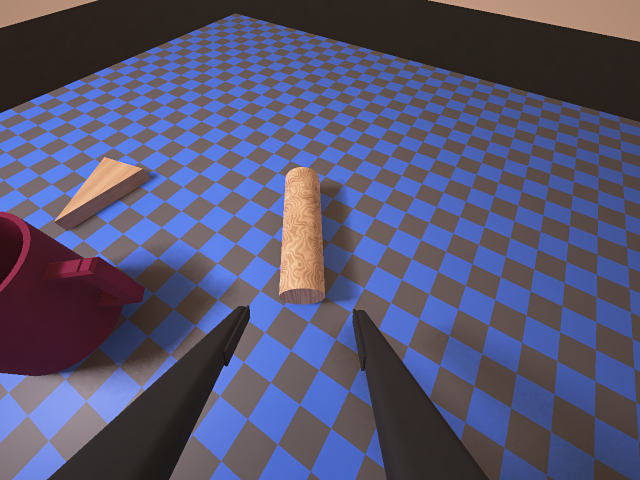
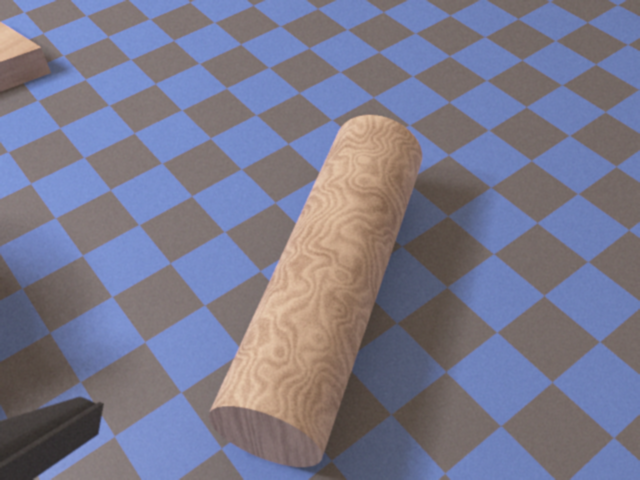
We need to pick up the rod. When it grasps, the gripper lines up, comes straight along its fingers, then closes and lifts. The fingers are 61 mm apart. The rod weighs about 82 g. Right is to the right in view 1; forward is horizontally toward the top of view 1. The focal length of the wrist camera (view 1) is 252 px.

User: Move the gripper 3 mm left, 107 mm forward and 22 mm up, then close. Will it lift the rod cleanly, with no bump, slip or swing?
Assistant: No
